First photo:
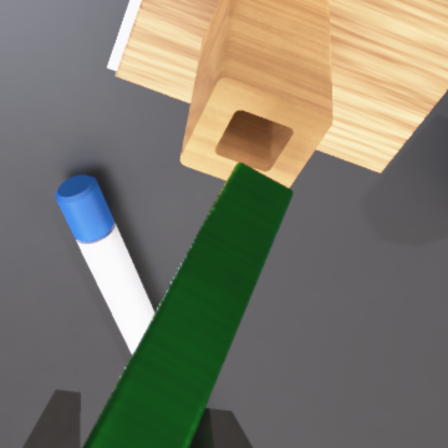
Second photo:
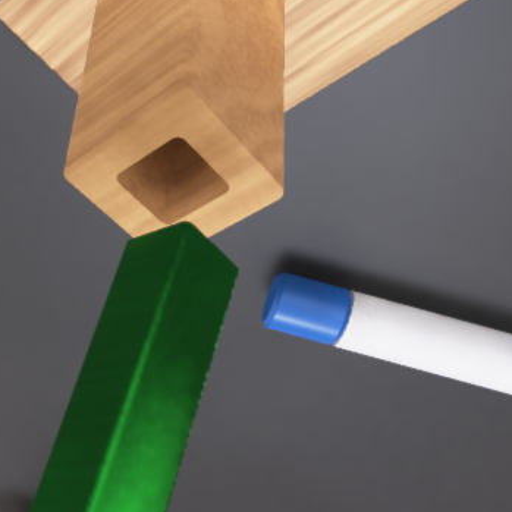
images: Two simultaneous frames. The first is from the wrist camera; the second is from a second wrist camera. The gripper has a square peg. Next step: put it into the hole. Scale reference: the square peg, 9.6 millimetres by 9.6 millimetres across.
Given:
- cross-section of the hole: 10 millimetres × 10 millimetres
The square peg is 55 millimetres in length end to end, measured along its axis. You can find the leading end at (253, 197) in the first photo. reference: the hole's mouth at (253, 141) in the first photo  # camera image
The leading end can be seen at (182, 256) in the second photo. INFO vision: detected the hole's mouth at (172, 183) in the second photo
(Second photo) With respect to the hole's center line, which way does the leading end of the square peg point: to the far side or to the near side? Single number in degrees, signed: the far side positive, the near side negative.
-8.9
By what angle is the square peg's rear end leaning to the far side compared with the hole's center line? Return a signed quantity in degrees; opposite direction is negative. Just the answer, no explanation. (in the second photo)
8.9
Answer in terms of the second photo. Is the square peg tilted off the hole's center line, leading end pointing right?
Yes
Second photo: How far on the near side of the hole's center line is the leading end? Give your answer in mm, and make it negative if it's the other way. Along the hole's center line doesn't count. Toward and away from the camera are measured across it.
0
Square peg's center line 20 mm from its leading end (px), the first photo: (212, 283)
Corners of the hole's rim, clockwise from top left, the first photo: (236, 107), (296, 129), (268, 173), (212, 153)
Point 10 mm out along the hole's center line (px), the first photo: (249, 183)
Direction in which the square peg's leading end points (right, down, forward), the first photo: [0.38, -0.62, 0.69]
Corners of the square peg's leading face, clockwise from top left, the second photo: (123, 241), (188, 219), (242, 271), (177, 289)
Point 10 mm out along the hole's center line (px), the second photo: (166, 246)
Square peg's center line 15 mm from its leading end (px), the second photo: (143, 373)
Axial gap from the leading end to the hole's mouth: 11 mm
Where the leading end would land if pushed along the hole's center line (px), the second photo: (188, 185)
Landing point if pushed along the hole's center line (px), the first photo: (256, 150)
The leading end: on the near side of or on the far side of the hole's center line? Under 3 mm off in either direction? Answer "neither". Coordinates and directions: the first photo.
neither
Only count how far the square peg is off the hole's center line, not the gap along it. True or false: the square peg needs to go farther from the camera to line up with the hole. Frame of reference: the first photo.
False
